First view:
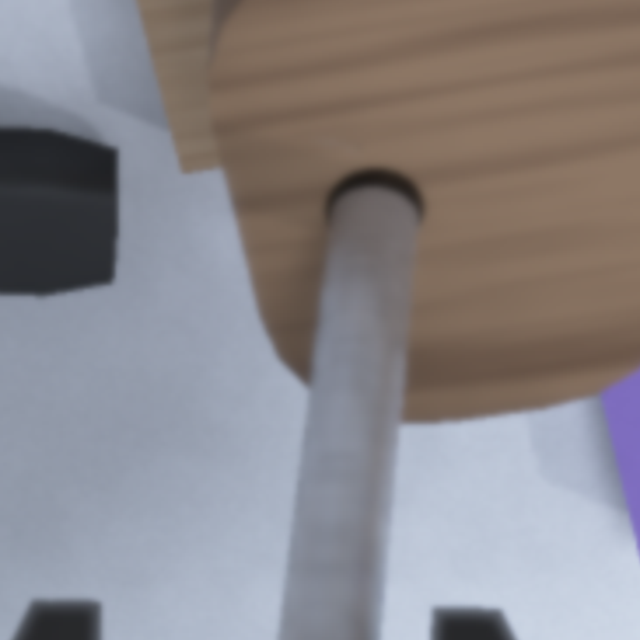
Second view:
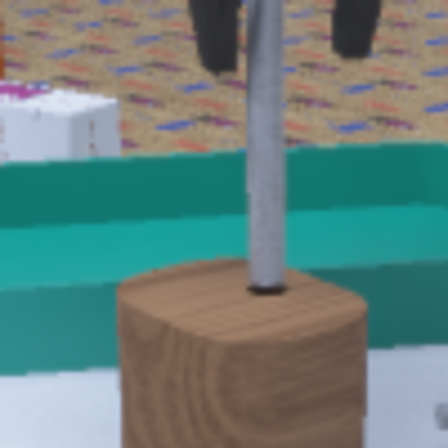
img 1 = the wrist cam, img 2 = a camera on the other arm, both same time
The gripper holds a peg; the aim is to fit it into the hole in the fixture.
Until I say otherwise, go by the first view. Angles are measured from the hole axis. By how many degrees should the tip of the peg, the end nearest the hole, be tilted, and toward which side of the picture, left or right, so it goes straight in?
7° to the left
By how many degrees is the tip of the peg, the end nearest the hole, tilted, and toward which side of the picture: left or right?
7° to the right
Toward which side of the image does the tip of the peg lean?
Right
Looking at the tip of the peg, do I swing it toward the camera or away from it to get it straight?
Away
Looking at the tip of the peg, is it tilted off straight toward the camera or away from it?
Toward
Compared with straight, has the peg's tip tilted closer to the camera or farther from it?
Closer to the camera.
